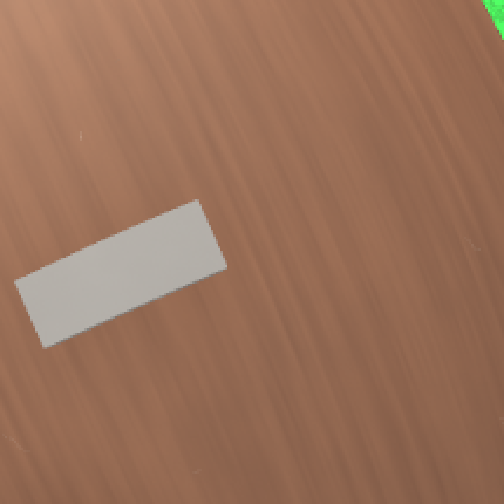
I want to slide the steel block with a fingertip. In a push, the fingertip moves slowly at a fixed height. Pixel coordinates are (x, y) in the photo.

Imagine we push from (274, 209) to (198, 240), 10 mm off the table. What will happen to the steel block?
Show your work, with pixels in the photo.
In the photo, it goes mostly left.
The center of mass is at (121, 274).
The push's line passes through the center of mass.
Pushing left, through the center of mass, slides it with almost no turn.
Answer: It slides along with almost no turn.
